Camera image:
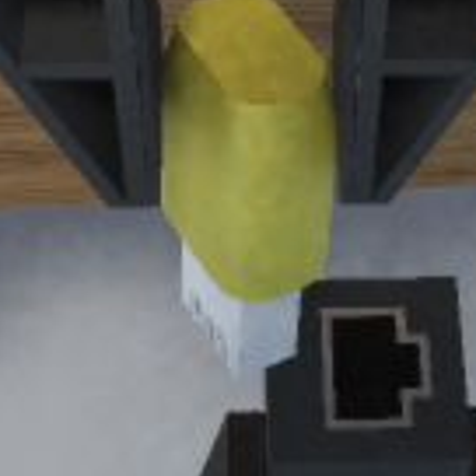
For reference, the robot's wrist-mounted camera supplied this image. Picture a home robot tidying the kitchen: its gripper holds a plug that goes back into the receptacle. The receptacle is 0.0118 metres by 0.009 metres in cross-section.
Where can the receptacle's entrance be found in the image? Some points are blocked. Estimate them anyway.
(365, 366)

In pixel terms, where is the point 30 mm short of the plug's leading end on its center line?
(247, 120)

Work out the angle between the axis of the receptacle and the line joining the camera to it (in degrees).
28°

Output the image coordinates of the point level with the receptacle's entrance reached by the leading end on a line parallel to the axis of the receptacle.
(238, 339)

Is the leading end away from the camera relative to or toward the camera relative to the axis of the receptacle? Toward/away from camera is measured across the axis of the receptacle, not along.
away

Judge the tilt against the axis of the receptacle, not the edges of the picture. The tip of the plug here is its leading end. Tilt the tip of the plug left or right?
Right

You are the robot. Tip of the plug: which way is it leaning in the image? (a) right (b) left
b

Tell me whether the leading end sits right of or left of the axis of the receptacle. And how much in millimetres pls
left, 13 mm

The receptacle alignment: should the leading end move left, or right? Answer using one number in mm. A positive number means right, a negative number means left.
13

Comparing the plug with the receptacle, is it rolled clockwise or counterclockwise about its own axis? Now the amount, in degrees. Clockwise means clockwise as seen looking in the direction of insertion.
counterclockwise, 29°

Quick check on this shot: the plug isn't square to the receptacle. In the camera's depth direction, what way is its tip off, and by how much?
Toward the camera, 9°

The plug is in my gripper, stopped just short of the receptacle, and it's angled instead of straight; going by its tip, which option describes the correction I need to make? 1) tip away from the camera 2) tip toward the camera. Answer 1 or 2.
1
